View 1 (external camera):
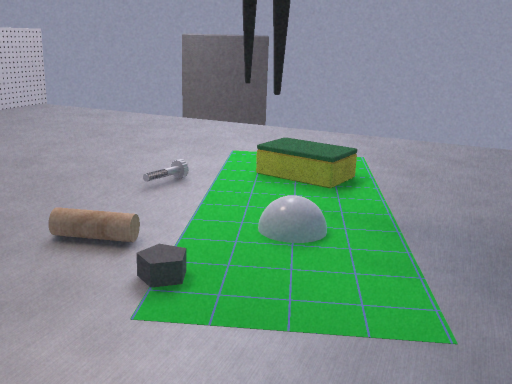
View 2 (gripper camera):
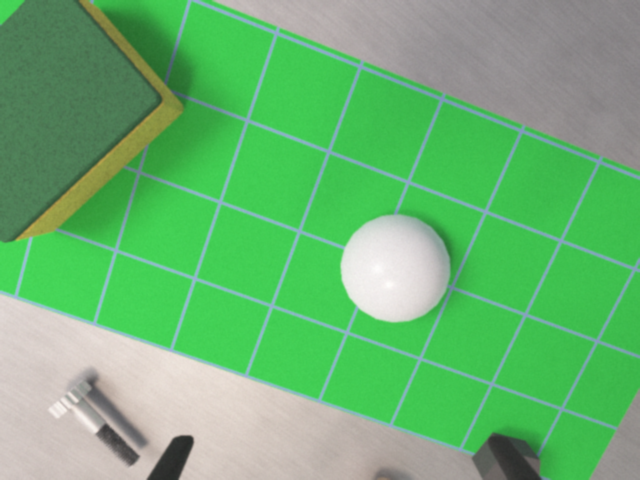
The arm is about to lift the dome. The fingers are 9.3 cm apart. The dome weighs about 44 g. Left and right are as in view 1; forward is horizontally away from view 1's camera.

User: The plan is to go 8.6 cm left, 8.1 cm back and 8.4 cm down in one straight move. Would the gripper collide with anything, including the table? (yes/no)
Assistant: no
